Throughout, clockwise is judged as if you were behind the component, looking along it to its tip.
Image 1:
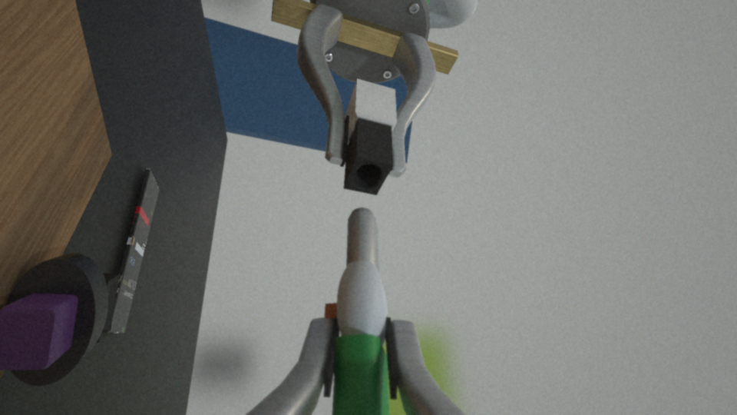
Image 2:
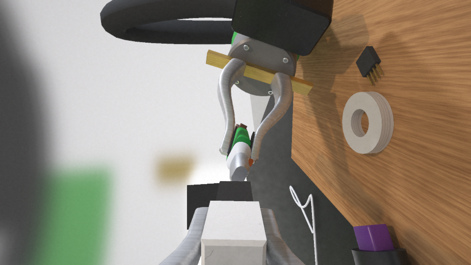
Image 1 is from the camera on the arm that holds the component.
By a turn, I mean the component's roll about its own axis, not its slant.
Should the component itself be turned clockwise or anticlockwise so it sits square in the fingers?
clockwise

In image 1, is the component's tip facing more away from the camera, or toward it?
away
